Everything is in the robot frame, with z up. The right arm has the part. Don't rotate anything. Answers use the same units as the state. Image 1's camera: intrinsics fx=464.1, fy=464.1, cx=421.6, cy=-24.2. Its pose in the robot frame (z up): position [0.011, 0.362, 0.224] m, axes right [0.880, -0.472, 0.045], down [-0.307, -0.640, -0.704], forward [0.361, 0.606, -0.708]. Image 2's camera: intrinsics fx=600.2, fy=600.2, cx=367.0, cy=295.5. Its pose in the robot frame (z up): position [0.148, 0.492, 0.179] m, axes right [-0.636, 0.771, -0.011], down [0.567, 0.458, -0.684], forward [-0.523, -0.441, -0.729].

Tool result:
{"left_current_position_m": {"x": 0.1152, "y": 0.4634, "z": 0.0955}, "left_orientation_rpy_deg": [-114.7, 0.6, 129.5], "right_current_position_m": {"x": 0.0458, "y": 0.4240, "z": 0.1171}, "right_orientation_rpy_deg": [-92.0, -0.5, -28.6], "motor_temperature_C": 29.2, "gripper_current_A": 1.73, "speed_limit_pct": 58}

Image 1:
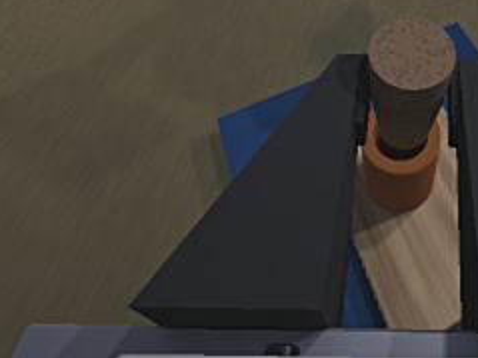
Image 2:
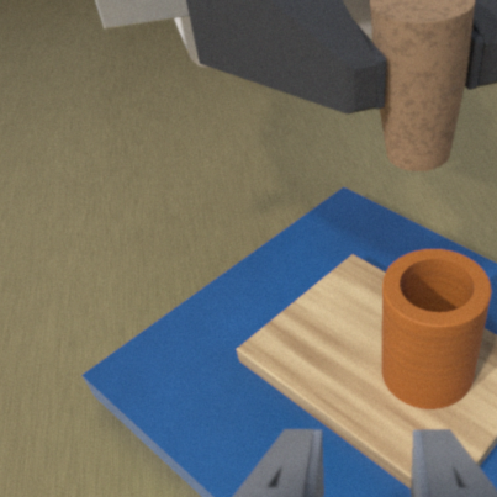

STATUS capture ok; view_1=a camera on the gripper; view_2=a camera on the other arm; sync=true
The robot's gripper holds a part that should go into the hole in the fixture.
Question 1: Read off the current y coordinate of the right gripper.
0.4240
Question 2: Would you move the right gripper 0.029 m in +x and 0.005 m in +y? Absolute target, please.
{"x": 0.0748, "y": 0.4290, "z": 0.1171}
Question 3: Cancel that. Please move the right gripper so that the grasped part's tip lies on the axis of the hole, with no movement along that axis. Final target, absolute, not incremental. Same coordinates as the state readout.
{"x": 0.0513, "y": 0.4365, "z": 0.1171}
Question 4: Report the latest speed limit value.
58%
